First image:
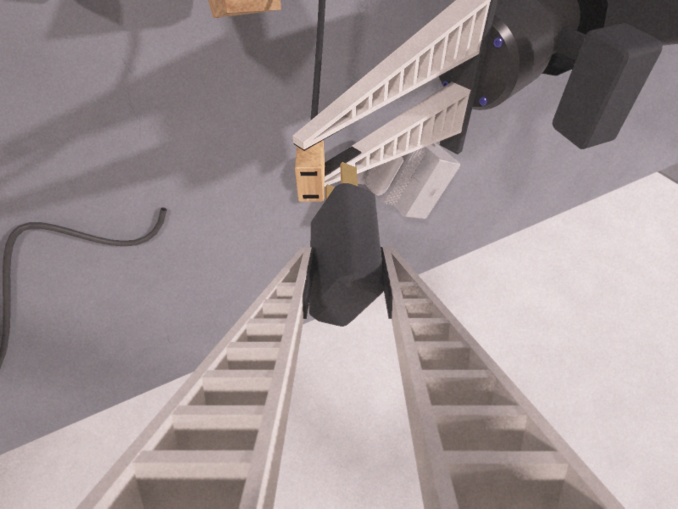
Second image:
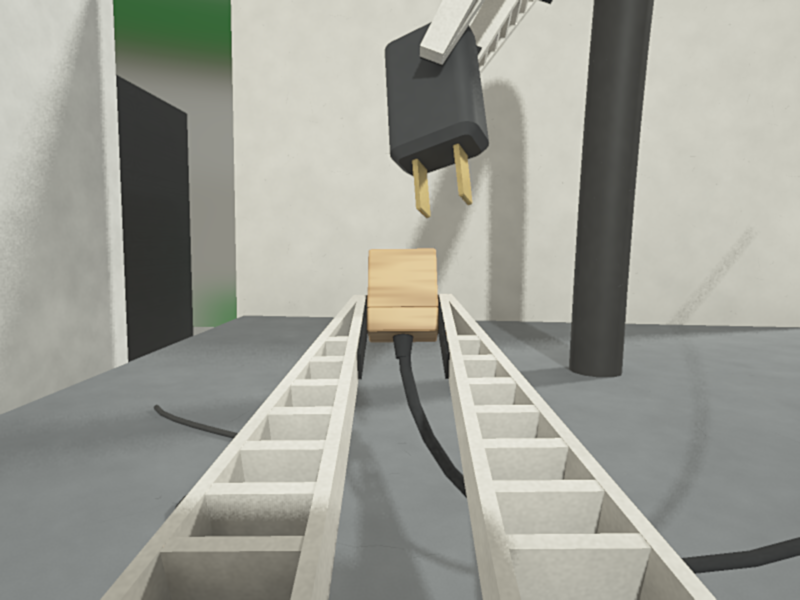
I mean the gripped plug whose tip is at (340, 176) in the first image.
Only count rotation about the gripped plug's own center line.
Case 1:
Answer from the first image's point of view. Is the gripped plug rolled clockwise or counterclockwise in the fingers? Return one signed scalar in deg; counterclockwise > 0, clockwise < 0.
-28
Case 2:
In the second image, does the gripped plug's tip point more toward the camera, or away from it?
Toward
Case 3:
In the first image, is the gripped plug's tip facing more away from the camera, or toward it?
Away
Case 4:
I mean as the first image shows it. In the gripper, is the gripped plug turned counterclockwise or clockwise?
Clockwise
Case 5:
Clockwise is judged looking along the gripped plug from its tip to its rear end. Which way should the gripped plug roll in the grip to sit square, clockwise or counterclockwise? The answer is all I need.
Clockwise
